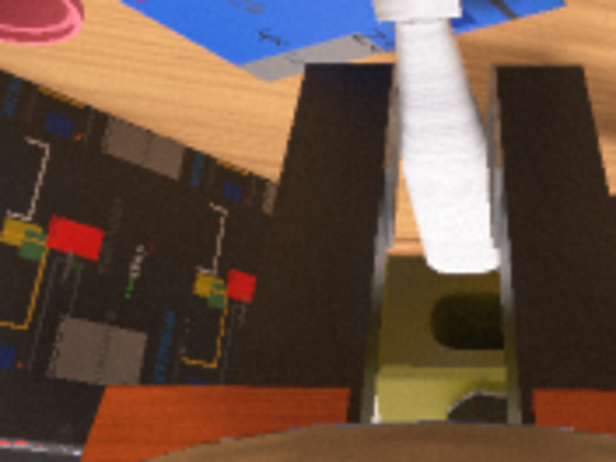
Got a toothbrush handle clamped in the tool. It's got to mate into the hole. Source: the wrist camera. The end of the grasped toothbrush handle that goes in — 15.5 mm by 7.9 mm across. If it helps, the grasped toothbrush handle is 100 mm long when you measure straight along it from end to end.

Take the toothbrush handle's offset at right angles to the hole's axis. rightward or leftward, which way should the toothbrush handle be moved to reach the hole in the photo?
rightward

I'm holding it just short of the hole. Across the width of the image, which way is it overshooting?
To the left.

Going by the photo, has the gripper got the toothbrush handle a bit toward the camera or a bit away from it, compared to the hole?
A bit away from the camera, 2.9 mm.

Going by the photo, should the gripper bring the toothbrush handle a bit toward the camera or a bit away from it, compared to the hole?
A bit toward the camera, 2.9 mm.

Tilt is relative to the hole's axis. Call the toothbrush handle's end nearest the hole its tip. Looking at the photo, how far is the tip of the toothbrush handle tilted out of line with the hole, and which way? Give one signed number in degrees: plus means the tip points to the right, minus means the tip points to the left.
6°

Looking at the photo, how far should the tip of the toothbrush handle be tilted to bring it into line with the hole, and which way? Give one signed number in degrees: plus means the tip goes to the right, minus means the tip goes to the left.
-6°
